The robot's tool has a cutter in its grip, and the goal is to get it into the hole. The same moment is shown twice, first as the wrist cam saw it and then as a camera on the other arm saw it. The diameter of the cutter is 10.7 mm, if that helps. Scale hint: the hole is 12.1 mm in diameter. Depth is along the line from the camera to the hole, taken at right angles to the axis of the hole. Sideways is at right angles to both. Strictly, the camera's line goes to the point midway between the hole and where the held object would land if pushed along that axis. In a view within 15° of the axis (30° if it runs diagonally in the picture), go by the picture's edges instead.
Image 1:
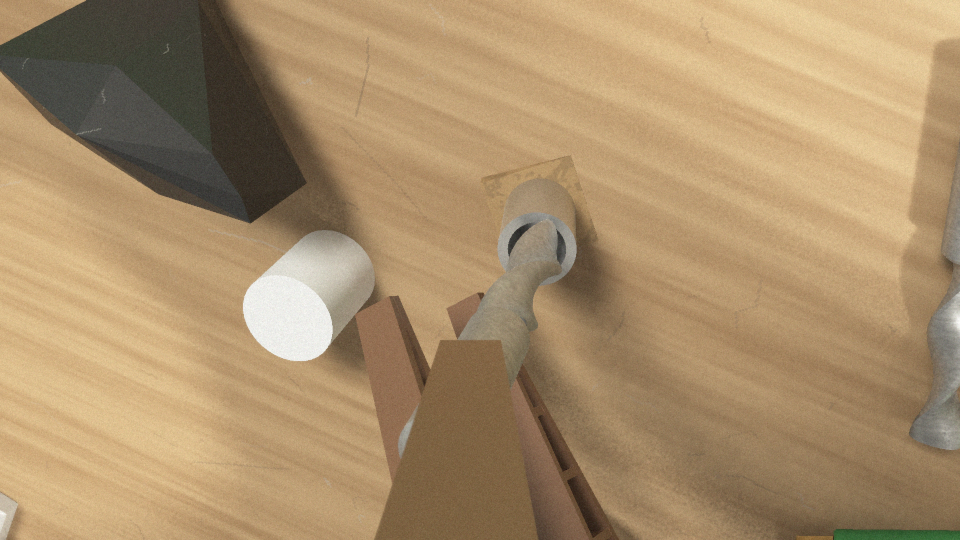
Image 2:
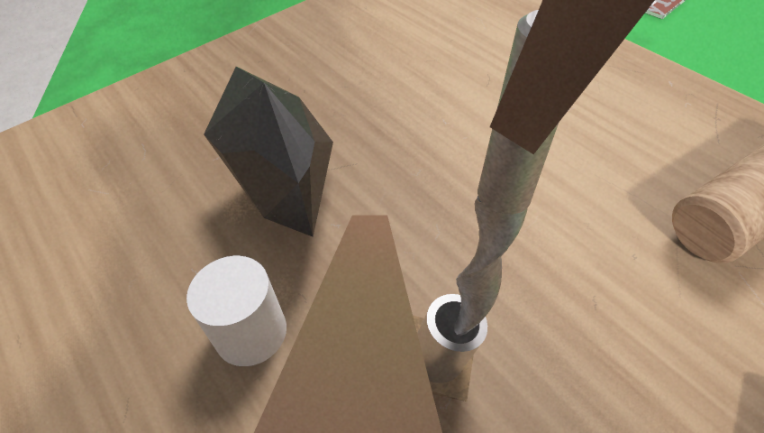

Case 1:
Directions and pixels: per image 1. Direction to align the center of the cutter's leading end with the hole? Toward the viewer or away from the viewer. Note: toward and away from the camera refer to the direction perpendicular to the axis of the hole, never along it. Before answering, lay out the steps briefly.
Image 1: leading end at (546, 243), hole at (536, 249)
Image 2: leading end at (467, 320), hole at (457, 321)
Let g be the gap along the axis, d the offset away from image 1's camera, and s the offset to the right in image 1
s ≈ 1.8 mm
In image 1 it looks -1.5 mm out along the axis: 0.37 g + 0.93 d - 0.01 s = -1.5
In image 2 it looks 1.7 mm out along the axis: 0.5 g - 0.86 d - 0.05 s = 1.7
Solving: g = 0.5 mm, d = -1.8 mm
Final answer: away

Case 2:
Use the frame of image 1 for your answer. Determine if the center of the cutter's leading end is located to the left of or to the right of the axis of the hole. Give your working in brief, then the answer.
Leading end at (546, 243), hole at (536, 249)
Gap along the axis ≈ 0.5 mm
Pushed straight in, it lands at (546, 242)
Its miss has a component of 8.7 px to the right
Scale that way ≈ 4.84 px/mm
Offset = 8.7 / 4.84 = 1.8 mm
Final answer: right

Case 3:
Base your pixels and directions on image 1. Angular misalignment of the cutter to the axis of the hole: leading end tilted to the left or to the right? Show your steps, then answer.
Leading end at (546, 243)
30 mm back along its center line: (517, 298)
If it were straight, that would be at (542, 304)
The difference has a component of 25.2 px to the left
At about 5.66 px/mm, that's 25.2 / 5.66 = 4.5 mm
Its rear end leans asin(4.5 / 30) = 9° that way, so its leading end points to the right
Final answer: right

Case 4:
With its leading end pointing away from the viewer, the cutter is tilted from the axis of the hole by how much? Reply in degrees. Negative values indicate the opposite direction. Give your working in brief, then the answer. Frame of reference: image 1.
Leading end at (546, 243)
30 mm back along its center line: (517, 298)
If it were straight, that would be at (542, 304)
The difference has a component of 3.6 px toward the viewer
At about 5.14 px/mm, that's 3.6 / 5.14 = 0.7 mm
Its rear end leans asin(0.7 / 30) = 1° that way, so its leading end points away from the viewer
Final answer: 1

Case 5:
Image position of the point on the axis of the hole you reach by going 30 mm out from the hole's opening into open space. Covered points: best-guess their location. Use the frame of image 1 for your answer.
(531, 311)

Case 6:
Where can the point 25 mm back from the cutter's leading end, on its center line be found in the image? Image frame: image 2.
(484, 261)

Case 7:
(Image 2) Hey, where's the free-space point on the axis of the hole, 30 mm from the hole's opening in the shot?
(493, 262)

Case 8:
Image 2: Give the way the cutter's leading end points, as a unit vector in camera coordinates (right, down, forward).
[-0.04, 0.68, 0.73]

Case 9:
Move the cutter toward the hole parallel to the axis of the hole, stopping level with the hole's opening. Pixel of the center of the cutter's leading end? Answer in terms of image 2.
(466, 321)

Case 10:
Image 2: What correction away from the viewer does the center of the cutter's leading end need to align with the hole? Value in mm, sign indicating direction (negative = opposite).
-1.7

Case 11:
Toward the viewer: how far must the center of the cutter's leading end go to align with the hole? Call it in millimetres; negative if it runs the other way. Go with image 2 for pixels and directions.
1.7

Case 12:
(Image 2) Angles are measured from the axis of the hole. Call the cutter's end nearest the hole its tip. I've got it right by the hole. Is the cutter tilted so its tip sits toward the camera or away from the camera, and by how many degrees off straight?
Tip toward the camera, 2°

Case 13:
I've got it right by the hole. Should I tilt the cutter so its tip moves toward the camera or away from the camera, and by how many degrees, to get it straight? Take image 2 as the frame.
Tip away from the camera, 2°
